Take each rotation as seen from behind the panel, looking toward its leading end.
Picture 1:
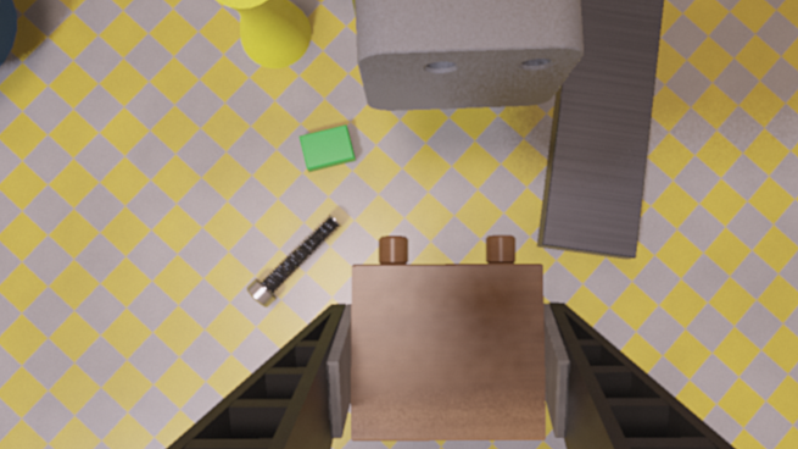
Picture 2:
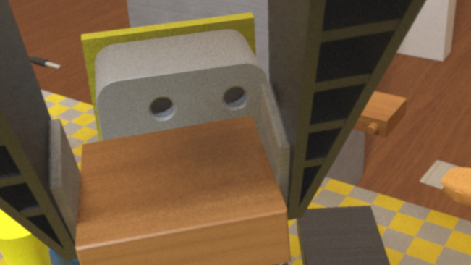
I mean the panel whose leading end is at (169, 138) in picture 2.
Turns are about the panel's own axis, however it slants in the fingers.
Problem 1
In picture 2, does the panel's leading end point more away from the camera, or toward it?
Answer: Away

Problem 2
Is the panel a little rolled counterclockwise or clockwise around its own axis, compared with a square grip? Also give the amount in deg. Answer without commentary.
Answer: 0 degrees
